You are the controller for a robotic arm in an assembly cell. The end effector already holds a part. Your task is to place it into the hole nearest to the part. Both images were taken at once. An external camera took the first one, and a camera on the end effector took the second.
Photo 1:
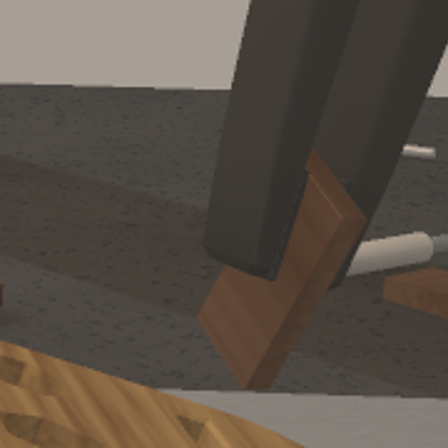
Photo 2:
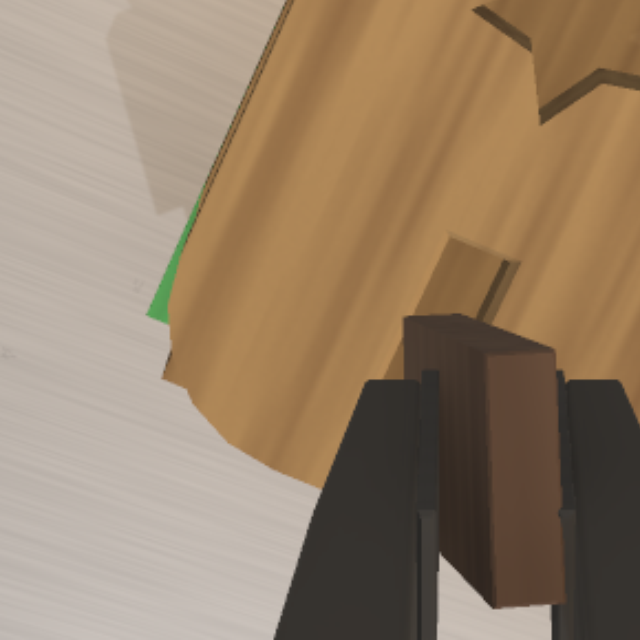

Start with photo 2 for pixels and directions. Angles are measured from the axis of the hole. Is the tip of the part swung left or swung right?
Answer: It's swung left.
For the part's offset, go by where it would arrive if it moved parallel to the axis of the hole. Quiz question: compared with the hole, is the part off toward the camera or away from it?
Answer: Away from it
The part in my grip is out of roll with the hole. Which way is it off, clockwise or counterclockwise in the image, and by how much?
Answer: Counterclockwise, by 24°.
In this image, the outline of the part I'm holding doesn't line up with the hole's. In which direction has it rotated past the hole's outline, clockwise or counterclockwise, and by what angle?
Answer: Counterclockwise, 24°.
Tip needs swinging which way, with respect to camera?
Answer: Toward the camera.
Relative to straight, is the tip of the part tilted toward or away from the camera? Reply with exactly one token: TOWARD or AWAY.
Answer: AWAY
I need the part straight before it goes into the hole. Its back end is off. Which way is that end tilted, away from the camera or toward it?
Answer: Toward the camera.
